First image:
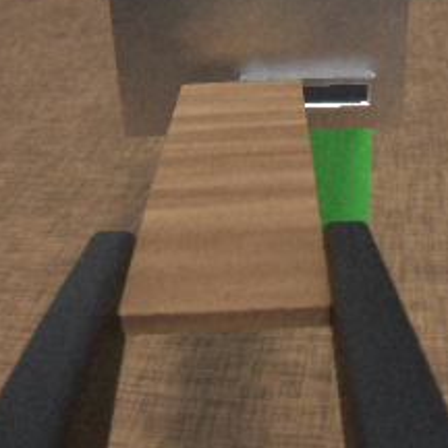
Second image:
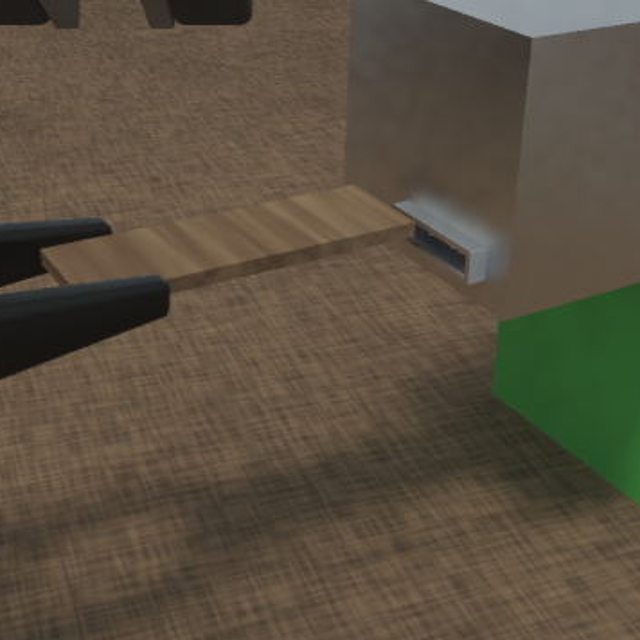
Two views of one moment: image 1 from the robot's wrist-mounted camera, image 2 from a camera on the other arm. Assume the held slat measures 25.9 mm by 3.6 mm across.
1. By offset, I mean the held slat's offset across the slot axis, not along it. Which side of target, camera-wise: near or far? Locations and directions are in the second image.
Far.

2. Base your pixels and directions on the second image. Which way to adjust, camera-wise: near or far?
Near.

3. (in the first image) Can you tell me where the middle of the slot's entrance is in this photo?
(308, 95)

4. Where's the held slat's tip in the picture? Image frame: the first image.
(242, 88)

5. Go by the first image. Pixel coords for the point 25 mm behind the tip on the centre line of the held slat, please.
(237, 135)

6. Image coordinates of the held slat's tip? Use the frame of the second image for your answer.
(383, 209)

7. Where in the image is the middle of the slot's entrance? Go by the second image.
(427, 243)

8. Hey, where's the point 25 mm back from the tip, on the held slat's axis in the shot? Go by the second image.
(290, 229)

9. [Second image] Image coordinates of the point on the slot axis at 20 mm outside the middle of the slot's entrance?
(353, 260)

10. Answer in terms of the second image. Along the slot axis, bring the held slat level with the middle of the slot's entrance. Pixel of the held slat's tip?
(392, 207)

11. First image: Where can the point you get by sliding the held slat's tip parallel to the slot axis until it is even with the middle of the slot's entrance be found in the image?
(242, 84)

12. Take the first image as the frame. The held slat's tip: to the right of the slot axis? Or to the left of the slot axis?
Left

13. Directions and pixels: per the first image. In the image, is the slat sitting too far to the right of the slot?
No

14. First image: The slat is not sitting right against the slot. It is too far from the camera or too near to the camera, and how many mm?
Too near to the camera, by 3.1 mm.

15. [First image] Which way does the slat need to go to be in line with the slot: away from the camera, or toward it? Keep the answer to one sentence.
It needs to go away from the camera.
